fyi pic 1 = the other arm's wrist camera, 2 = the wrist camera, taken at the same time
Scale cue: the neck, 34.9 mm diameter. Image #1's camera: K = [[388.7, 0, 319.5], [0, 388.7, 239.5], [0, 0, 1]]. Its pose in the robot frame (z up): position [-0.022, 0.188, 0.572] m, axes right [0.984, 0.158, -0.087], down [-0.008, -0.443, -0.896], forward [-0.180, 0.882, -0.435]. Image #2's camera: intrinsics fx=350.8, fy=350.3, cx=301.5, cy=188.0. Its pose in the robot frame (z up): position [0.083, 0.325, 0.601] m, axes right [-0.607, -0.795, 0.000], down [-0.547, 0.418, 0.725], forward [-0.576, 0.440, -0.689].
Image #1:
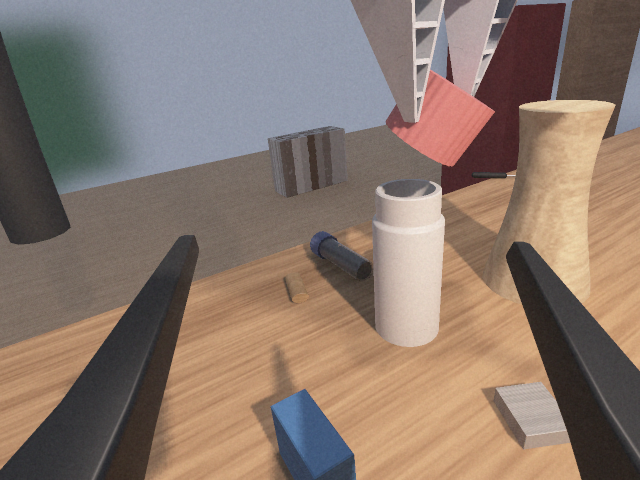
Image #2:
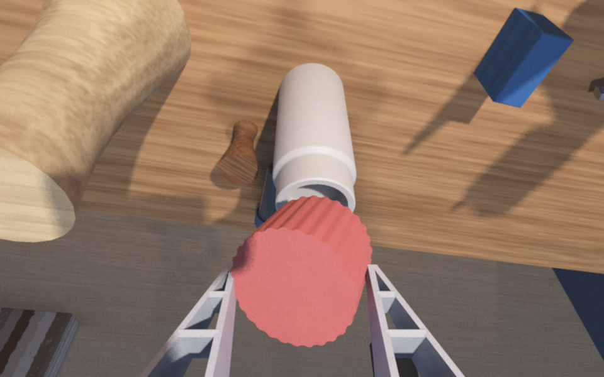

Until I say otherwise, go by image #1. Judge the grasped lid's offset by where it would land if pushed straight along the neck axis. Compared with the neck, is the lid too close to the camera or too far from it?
Too close
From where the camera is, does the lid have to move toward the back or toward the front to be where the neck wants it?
back
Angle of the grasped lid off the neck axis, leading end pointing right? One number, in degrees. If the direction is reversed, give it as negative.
-34
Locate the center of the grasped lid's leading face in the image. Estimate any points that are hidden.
(419, 142)
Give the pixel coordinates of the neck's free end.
(408, 188)
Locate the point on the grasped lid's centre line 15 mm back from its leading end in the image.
(438, 115)
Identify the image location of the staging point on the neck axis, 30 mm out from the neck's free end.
(408, 131)
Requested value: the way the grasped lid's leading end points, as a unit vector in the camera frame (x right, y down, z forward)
[-0.47, 0.74, 0.48]
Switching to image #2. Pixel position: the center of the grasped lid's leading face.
(317, 246)
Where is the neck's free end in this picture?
(315, 207)
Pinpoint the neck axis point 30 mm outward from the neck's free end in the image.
(317, 267)
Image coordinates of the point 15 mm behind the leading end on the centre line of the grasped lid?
(305, 266)
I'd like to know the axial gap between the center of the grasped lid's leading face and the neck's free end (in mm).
24.9
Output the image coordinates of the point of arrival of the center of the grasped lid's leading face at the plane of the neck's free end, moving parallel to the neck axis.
(316, 197)
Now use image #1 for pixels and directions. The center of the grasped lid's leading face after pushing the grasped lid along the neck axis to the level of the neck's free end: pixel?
(418, 190)
